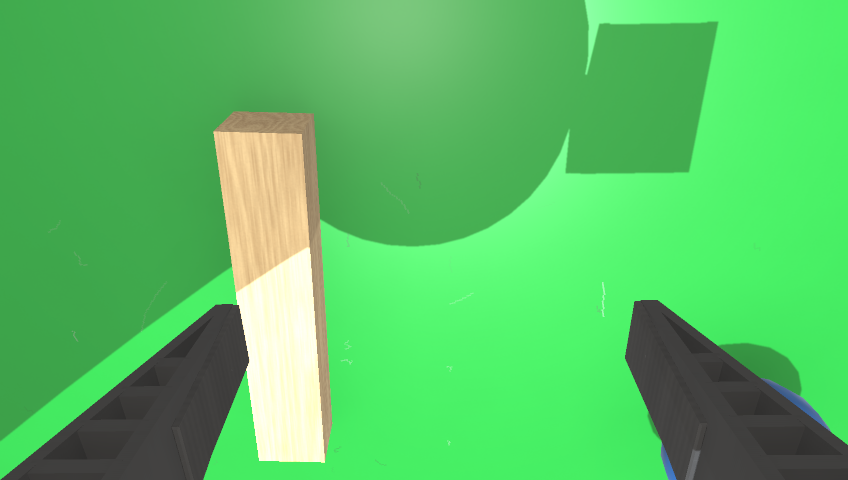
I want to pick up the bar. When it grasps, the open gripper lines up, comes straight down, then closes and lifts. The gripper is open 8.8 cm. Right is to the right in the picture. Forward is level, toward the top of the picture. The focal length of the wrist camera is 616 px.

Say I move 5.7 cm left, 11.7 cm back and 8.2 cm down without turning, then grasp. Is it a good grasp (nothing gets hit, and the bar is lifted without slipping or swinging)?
Yes

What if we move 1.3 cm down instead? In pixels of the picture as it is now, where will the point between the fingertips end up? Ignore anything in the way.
(435, 299)

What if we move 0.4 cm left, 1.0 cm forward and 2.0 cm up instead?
(416, 351)

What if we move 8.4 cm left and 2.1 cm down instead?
(112, 282)

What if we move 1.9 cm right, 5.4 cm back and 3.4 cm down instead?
(493, 405)

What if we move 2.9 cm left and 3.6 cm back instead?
(320, 444)

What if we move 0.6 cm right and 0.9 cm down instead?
(458, 308)

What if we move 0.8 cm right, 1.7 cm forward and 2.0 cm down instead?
(470, 228)
